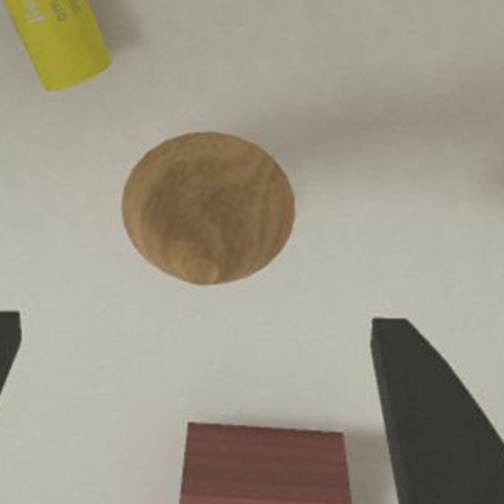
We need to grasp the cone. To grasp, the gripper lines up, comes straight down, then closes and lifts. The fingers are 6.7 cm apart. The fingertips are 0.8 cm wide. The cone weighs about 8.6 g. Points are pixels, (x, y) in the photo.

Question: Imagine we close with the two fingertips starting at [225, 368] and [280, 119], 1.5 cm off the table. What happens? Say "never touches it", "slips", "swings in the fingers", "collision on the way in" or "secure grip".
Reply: slips
